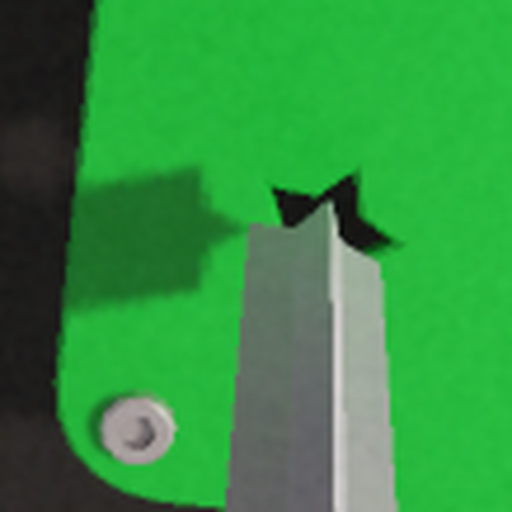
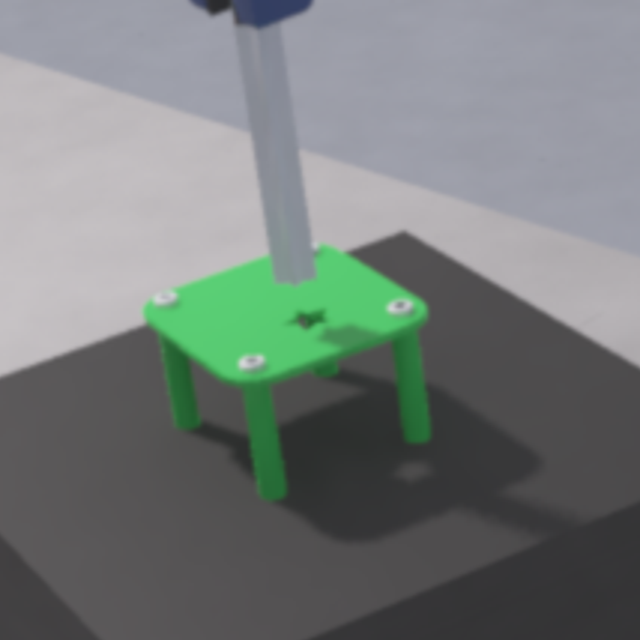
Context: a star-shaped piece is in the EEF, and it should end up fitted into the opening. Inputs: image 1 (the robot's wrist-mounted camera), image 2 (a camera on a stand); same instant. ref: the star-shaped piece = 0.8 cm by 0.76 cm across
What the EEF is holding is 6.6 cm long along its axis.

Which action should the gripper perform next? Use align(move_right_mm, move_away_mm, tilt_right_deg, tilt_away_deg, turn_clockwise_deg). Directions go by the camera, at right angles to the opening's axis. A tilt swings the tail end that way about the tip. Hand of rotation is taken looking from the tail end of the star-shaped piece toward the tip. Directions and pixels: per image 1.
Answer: align(0.9, 2.0, 0, 0, 7)
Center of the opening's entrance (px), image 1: (322, 236)
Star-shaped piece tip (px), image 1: (307, 262)
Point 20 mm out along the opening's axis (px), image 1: (322, 373)
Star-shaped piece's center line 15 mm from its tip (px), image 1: (306, 371)
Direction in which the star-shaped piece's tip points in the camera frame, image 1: [-0.05, -0.31, 0.95]
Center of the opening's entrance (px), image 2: (309, 318)
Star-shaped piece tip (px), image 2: (296, 278)
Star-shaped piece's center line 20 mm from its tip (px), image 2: (281, 178)
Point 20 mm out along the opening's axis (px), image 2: (294, 220)
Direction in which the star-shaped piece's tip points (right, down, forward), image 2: [0.16, 0.89, 0.43]
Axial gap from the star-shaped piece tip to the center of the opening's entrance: 9.2 mm
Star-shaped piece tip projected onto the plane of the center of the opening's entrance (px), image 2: (303, 323)
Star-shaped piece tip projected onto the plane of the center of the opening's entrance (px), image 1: (308, 205)

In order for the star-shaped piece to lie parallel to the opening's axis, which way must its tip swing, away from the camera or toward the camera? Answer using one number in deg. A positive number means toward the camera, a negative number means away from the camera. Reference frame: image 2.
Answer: 0
